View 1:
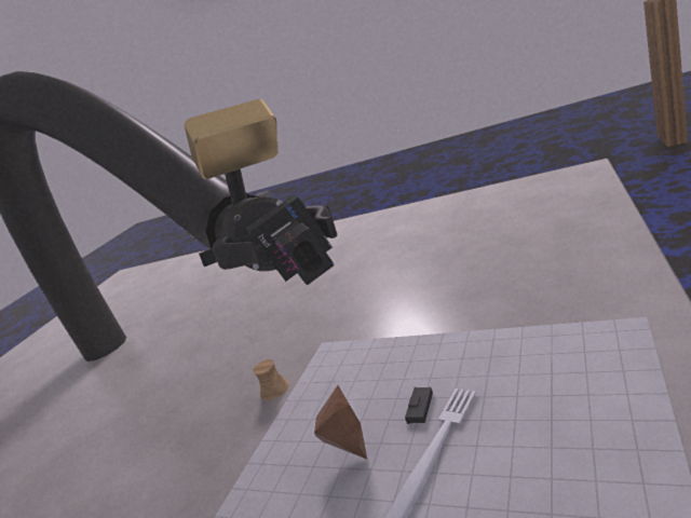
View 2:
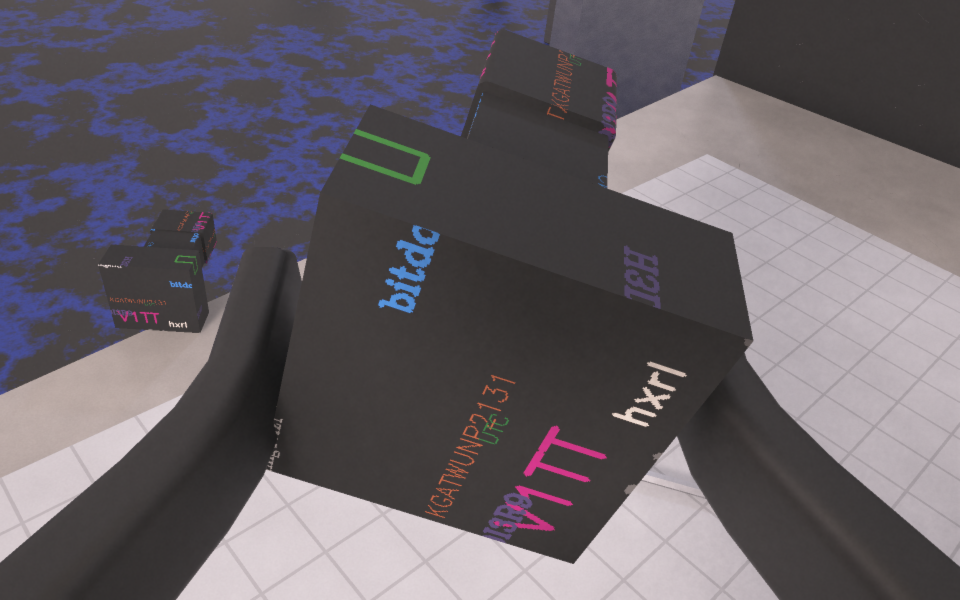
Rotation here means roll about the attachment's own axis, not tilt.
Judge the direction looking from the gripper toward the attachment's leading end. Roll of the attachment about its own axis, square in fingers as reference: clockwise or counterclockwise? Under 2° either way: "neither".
clockwise
